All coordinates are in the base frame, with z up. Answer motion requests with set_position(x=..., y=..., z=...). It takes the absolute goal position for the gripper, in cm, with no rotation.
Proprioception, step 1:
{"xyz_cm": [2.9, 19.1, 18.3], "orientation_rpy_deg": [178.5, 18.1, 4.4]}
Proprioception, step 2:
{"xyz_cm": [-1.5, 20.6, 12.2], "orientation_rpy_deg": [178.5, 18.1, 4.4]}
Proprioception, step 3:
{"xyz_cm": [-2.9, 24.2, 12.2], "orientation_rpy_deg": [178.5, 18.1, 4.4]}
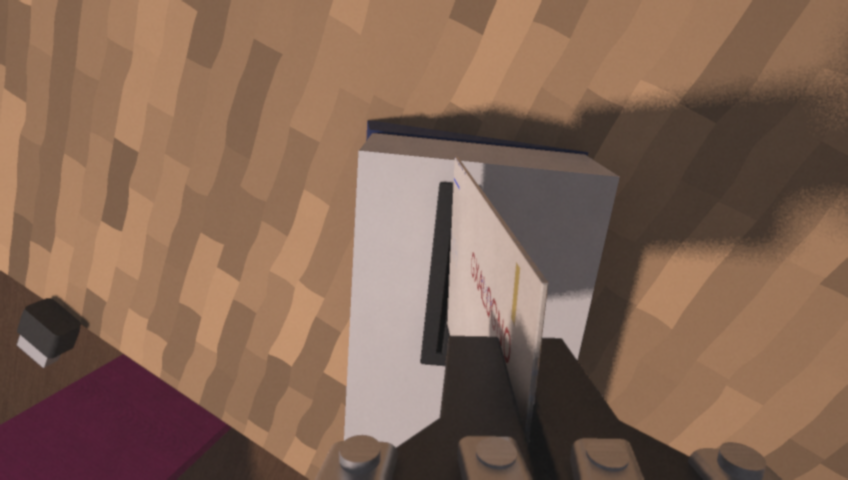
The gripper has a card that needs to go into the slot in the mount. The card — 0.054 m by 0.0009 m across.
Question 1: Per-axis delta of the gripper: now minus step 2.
[-1.4, 3.6, 0.0]

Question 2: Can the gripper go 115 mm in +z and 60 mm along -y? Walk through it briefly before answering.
Now at [-2.9, 24.2, 12.2]
Move by [0.0, -6.0, 11.5]
x: -2.9 + 0.0 = -2.9
y: 24.2 - 6.0 = 18.2
z: 12.2 + 11.5 = 23.7
Answer: set_position(x=-2.9, y=18.2, z=23.7)
